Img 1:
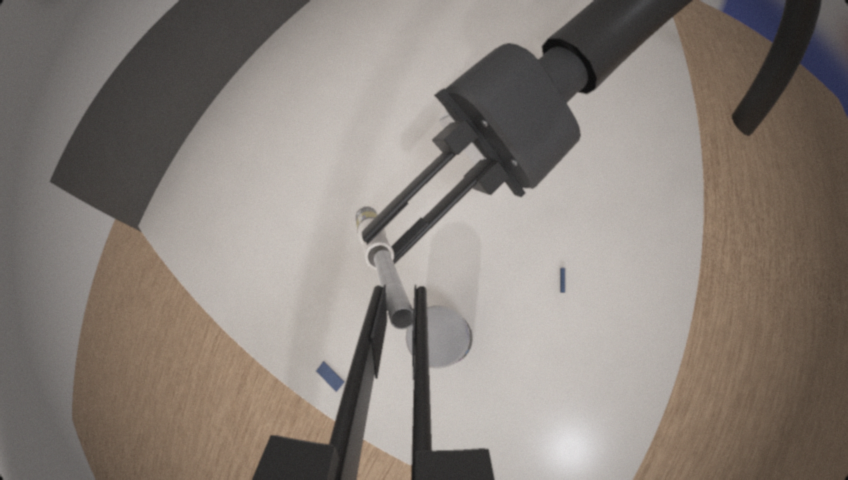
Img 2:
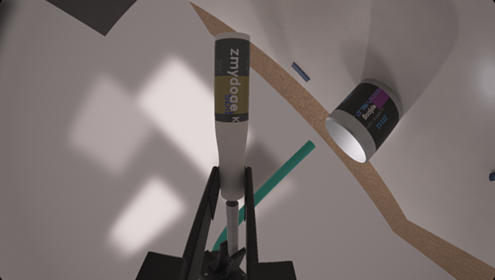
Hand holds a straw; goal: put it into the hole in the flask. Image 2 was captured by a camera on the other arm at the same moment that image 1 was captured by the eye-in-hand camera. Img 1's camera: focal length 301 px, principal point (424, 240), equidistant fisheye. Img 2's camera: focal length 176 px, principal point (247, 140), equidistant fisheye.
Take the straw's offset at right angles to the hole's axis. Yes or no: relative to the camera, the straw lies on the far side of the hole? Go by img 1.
No
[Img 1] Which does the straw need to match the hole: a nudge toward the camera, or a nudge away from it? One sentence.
It needs a nudge away from the camera.
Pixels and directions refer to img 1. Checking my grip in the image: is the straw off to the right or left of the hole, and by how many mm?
Right, 1 mm
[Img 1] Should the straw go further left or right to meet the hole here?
left
